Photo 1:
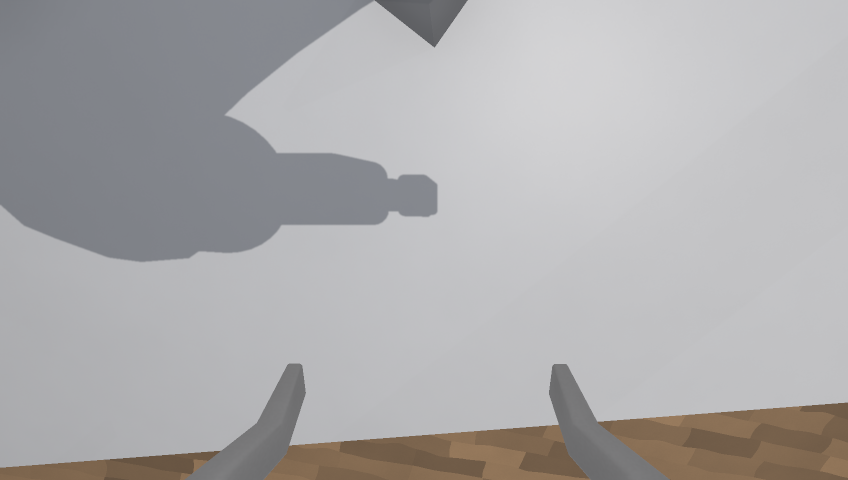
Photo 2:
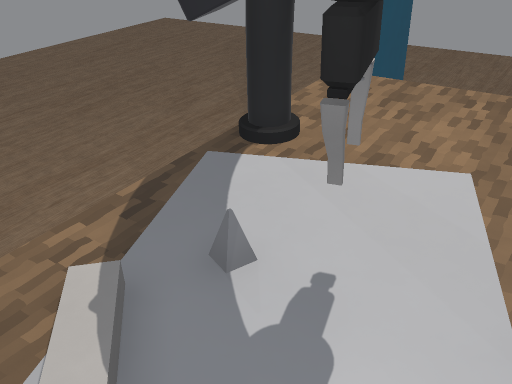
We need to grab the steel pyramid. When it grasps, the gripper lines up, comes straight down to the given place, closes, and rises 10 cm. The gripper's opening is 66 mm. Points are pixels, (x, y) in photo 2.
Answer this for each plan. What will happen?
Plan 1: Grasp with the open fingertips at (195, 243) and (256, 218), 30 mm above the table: It's held firmly, and lifts cleanly.
